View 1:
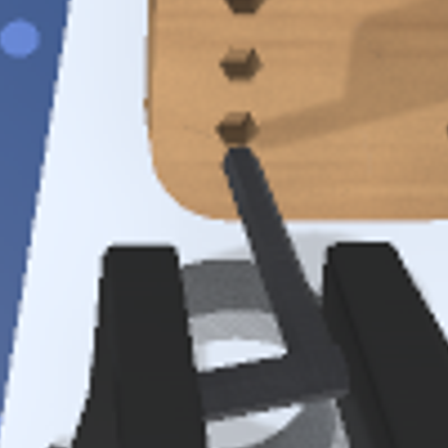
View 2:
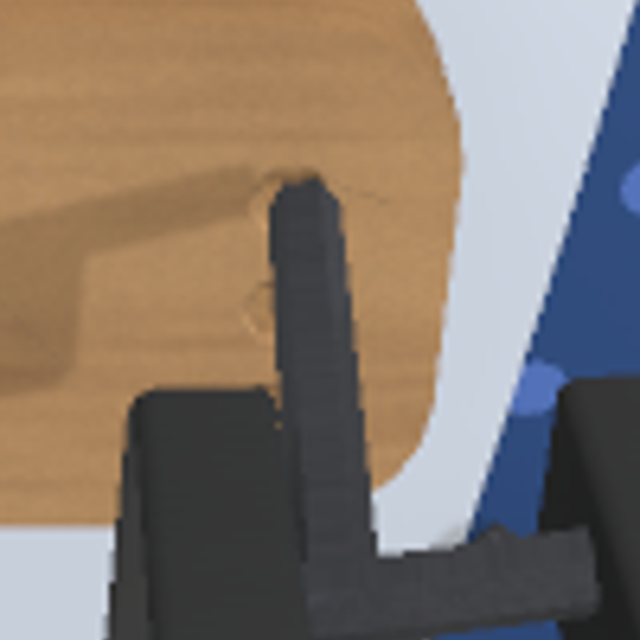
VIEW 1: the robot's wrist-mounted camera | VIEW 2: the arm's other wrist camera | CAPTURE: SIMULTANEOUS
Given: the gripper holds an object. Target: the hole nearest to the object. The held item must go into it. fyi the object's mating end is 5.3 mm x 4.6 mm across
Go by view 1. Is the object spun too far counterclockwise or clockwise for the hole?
Counterclockwise
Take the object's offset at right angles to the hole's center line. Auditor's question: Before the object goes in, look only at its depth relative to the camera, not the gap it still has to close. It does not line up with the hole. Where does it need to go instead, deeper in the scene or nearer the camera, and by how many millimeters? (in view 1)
Nearer the camera, 2.3 mm
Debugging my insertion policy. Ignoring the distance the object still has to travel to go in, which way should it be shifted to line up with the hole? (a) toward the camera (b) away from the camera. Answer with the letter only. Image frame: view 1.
a
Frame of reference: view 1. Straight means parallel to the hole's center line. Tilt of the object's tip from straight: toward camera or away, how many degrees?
Toward, 3°
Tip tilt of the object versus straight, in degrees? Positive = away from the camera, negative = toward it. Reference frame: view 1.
-3°
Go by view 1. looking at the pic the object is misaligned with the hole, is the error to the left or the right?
to the left
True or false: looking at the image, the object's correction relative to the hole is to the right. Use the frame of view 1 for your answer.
True
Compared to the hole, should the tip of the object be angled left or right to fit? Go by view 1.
Right.
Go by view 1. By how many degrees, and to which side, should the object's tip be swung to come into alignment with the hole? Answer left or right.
3 degrees, right
